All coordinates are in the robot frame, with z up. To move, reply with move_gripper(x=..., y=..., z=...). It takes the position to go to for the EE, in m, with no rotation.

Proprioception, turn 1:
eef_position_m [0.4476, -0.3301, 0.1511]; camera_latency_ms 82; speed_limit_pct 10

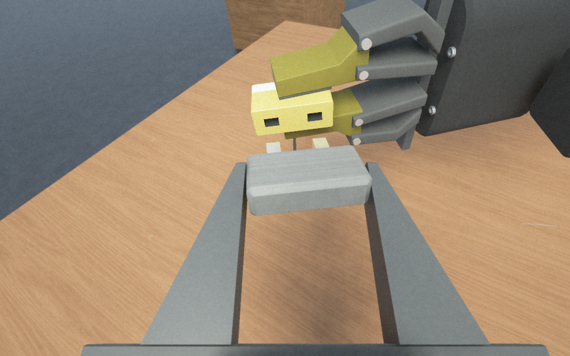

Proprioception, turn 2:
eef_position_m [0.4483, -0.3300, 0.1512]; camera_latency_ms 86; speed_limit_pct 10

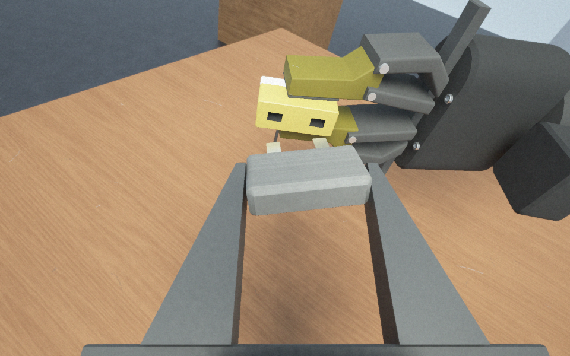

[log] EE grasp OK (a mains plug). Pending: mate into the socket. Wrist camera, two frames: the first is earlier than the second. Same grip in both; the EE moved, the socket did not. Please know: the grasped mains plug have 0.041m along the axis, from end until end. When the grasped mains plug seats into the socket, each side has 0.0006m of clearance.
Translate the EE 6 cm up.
move_gripper(x=0.4483, y=-0.3300, z=0.2112)
